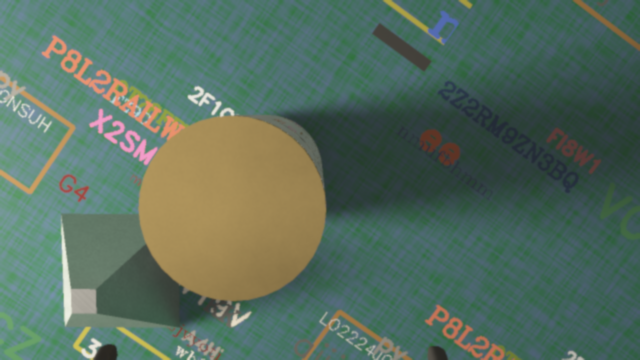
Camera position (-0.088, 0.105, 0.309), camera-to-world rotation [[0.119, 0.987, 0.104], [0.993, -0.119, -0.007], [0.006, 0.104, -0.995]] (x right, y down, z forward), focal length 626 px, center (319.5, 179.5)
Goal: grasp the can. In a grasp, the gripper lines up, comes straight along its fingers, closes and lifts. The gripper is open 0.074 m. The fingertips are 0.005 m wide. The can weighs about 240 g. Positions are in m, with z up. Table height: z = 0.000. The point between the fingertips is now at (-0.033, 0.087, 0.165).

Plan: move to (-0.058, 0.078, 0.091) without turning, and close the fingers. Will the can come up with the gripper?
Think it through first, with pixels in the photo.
Open fingertips: (146, 208) and (357, 209)
Their height above the table: 0.091 m
Way in: clear.
The fingers overlap it by 0.046 m from their tips.
Width at the pads: 0.051 m
Once gripped, the pads press on it about 15° from head-on.
Weight: about 240 g
Center of mass: (255, 183)
The pads can hold that.
Answer: Yes

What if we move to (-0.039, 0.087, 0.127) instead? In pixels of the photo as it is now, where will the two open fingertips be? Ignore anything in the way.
(154, 283) and (403, 285)

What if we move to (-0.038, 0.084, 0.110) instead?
(159, 274) and (386, 275)

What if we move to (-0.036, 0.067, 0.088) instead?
(128, 269) and (333, 270)
